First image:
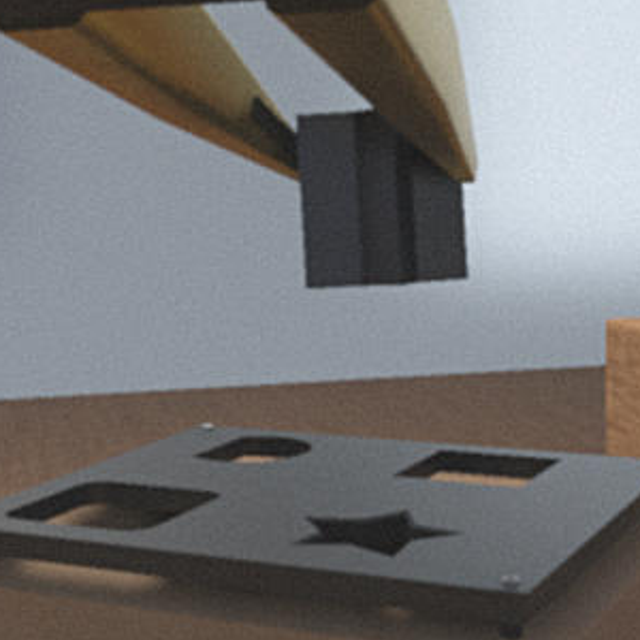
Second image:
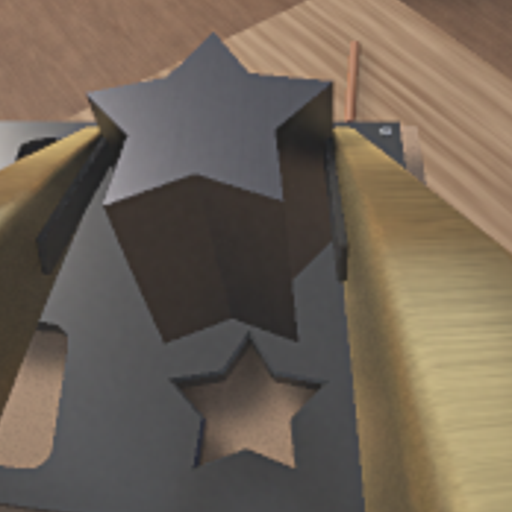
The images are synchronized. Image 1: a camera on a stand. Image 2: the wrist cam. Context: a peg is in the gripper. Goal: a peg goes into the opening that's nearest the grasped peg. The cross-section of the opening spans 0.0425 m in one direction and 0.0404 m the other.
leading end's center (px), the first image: (382, 283)
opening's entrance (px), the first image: (371, 531)
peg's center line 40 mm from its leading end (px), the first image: (373, 128)
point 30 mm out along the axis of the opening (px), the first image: (369, 415)
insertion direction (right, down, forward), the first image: [0.03, 1.00, 0.07]
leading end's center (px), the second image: (235, 267)
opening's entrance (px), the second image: (247, 405)
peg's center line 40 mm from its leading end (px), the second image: (205, 132)
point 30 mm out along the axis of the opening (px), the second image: (241, 366)
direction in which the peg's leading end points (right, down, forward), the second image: [0.06, 0.72, 0.69]
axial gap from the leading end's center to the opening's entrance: 62.5 mm
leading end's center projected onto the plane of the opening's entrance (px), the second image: (249, 375)
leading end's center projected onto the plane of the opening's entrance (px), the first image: (386, 523)
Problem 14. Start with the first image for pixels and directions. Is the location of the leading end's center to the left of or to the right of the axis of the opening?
right
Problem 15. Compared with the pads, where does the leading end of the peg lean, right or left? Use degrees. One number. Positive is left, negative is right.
-3
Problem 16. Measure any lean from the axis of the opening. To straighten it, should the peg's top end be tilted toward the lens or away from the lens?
Toward the lens, 4 degrees.
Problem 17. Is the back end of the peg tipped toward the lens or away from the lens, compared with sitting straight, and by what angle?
Away from the lens, 4°
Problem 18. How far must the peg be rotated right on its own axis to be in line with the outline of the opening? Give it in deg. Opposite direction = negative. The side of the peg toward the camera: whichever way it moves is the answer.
0
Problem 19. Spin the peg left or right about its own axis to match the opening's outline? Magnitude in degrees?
0°
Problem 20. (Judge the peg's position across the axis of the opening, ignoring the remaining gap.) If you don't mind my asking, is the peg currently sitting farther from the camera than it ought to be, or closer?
farther
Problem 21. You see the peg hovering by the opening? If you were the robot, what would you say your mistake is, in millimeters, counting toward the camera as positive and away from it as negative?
-8.3 mm
